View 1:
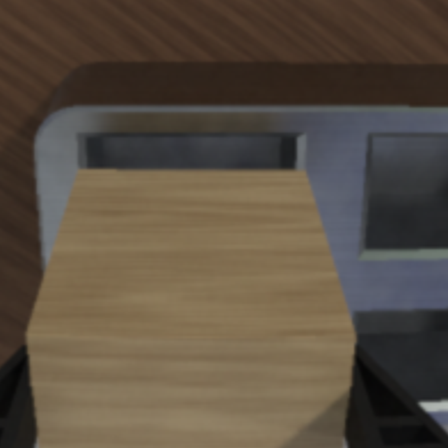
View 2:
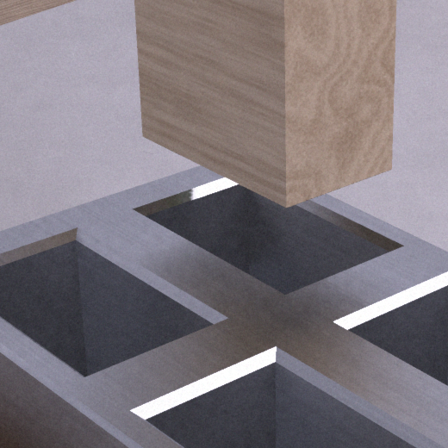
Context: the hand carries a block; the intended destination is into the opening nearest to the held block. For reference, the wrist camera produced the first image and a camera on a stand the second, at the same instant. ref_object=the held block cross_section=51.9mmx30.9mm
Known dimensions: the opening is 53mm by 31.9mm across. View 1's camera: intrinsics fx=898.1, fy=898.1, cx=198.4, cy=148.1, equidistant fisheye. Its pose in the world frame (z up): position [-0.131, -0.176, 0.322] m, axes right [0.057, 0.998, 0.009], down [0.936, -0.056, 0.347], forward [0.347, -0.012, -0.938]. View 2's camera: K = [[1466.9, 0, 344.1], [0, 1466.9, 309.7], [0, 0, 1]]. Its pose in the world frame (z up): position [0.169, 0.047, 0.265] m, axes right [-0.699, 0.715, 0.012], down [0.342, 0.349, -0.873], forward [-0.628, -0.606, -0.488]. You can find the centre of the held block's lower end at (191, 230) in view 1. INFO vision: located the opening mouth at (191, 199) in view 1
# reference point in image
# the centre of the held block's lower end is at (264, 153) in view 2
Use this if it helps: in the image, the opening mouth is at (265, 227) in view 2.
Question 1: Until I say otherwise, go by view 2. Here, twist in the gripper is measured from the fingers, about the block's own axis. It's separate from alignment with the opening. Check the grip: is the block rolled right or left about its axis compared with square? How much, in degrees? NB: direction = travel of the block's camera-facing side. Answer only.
0 degrees

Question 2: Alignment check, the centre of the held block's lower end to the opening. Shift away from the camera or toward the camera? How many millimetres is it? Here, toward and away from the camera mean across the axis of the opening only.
0.1 mm toward
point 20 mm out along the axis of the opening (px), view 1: (191, 233)
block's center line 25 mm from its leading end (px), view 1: (191, 282)
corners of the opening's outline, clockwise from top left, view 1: (84, 140), (298, 140), (292, 254), (90, 254)
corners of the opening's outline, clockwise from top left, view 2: (143, 209), (247, 174), (392, 245), (286, 288)
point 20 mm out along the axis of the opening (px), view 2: (263, 148)
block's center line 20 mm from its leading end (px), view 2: (262, 69)
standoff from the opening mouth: 18.7 mm
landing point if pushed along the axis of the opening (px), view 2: (265, 226)
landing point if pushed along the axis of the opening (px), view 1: (191, 198)
